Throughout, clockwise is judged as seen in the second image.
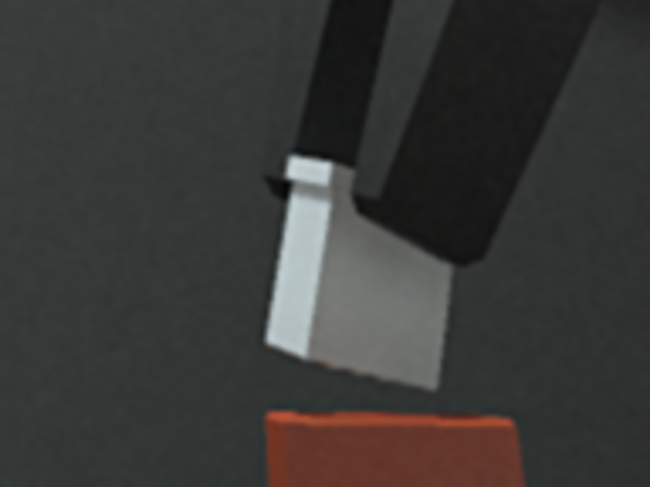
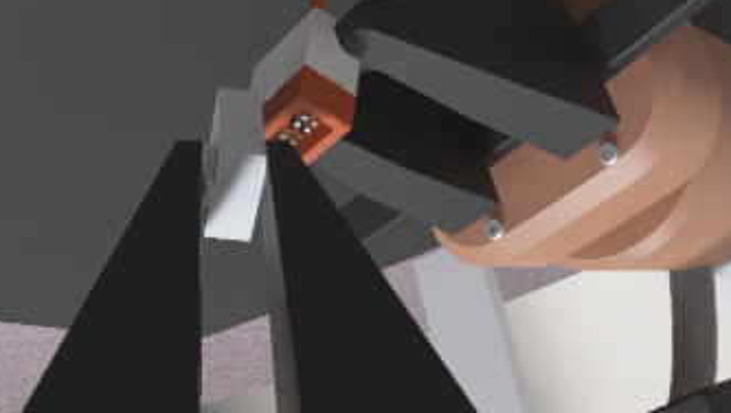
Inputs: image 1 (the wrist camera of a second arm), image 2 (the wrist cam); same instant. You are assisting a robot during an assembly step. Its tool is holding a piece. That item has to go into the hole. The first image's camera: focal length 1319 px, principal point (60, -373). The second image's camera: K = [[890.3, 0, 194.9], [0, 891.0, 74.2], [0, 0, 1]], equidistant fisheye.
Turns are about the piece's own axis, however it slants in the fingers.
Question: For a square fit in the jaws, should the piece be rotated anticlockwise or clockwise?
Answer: anticlockwise
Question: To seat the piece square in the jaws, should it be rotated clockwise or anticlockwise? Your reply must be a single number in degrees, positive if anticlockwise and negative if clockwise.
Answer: 8
